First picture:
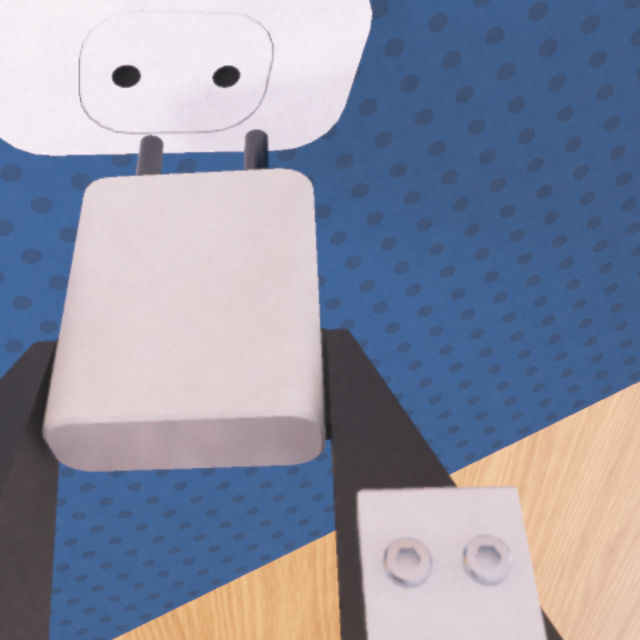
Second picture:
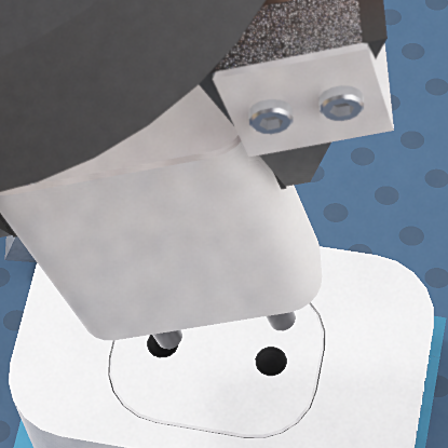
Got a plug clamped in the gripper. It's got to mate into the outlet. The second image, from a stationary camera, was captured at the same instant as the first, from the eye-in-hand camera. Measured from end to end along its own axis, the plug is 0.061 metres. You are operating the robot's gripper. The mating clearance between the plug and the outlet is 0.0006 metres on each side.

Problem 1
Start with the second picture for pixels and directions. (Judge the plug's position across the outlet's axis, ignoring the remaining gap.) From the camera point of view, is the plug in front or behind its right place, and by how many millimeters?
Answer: In front, 2.7 mm

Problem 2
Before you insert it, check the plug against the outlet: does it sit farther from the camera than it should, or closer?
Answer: Closer

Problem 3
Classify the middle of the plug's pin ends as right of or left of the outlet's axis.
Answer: right

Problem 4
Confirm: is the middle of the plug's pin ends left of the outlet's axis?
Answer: no

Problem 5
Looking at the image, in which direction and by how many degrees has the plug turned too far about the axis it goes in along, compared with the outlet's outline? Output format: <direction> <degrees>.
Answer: counterclockwise 14

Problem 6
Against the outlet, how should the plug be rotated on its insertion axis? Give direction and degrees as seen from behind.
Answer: Clockwise 14°

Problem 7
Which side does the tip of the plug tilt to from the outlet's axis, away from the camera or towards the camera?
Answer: towards

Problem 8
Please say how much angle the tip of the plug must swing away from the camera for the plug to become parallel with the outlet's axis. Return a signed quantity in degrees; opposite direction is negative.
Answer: 4
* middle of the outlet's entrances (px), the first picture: (177, 76)
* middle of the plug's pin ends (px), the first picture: (204, 139)
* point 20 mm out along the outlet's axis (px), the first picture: (194, 152)
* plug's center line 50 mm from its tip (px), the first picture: (189, 374)
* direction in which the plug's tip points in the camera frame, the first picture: [0.00, -0.79, 0.61]
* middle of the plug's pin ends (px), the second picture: (226, 329)
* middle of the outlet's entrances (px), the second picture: (216, 352)
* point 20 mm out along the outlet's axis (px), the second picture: (210, 303)
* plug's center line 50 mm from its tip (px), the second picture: (134, 170)
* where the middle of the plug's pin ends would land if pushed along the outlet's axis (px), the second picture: (230, 365)
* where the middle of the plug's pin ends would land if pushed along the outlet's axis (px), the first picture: (190, 84)
